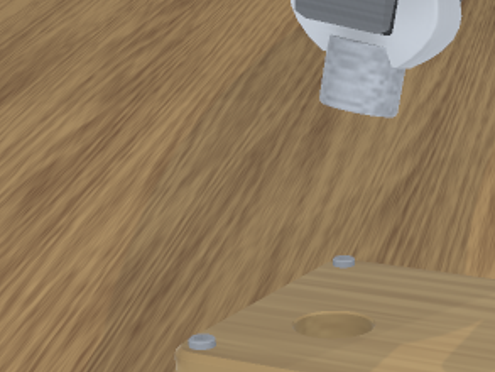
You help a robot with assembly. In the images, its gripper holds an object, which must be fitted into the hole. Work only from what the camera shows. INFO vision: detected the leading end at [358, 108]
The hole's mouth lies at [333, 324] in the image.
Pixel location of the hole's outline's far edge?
[333, 311]
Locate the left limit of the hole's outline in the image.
[293, 324]
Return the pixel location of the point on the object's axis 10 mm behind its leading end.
[367, 51]
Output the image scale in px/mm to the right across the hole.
5.1
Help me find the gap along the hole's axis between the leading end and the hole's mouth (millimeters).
41.7 mm
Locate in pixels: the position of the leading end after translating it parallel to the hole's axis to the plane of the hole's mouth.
[361, 327]
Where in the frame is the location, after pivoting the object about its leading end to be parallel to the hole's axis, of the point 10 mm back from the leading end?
[357, 50]
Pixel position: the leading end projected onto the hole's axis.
[328, 106]
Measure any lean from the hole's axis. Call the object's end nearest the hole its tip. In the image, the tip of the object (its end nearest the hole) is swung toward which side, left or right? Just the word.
left
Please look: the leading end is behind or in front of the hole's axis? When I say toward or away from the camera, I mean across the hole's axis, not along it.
in front
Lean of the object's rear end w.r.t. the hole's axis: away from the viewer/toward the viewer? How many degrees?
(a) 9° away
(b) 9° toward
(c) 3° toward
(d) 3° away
d
